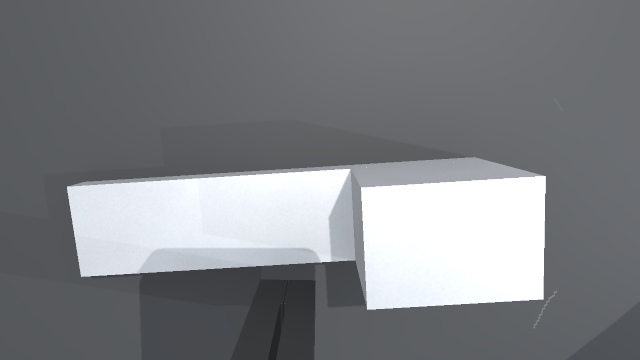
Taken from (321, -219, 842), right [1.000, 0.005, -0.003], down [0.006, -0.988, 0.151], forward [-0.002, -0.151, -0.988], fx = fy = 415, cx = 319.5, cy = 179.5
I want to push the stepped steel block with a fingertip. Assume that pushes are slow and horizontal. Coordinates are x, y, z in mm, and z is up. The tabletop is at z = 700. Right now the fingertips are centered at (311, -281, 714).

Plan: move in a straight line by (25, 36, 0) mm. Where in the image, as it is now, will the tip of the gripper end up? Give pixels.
(366, 201)

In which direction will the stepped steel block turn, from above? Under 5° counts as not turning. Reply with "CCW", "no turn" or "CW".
no turn
